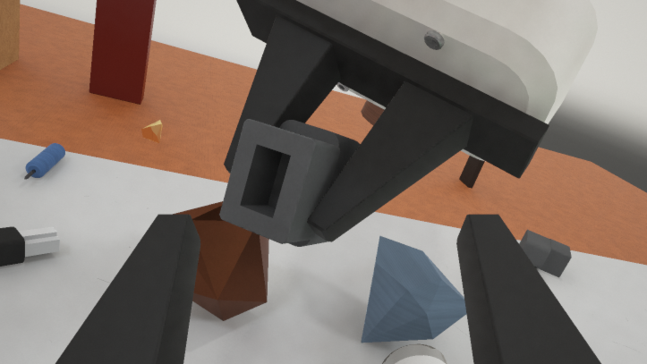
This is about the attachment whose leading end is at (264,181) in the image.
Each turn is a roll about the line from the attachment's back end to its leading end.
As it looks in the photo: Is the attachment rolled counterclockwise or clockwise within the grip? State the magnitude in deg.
11.6° counterclockwise

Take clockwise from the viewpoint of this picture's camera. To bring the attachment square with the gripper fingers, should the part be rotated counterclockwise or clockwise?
clockwise

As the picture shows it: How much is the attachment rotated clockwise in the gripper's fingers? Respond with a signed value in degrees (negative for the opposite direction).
-11.6

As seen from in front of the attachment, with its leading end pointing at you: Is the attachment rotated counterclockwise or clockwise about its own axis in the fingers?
counterclockwise
